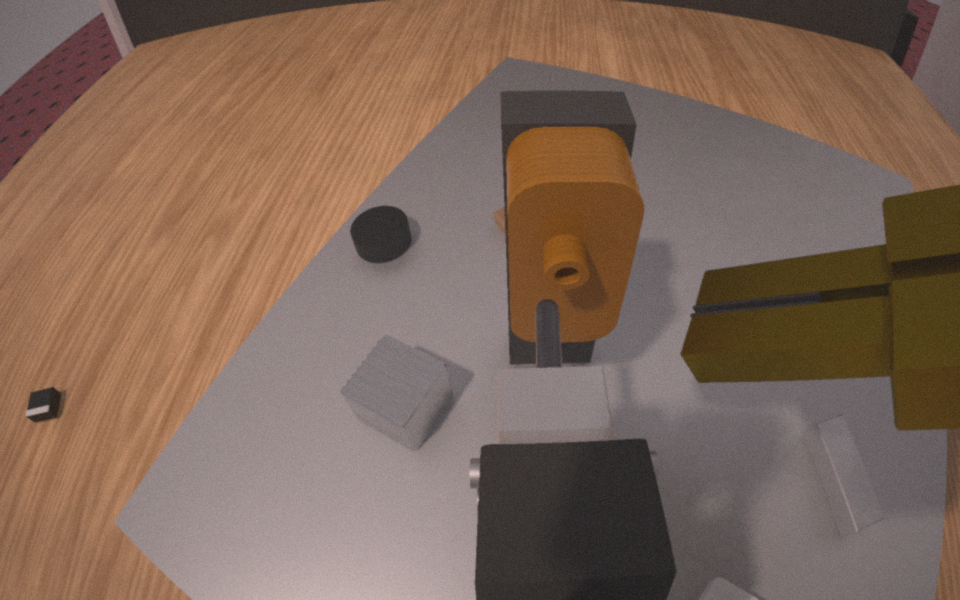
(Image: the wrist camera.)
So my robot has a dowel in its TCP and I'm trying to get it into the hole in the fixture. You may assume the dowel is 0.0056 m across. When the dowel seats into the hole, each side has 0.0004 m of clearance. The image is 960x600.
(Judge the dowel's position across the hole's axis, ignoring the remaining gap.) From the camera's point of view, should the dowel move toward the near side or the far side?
Toward the far side.
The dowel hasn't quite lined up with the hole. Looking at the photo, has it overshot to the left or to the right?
It has overshot to the left.
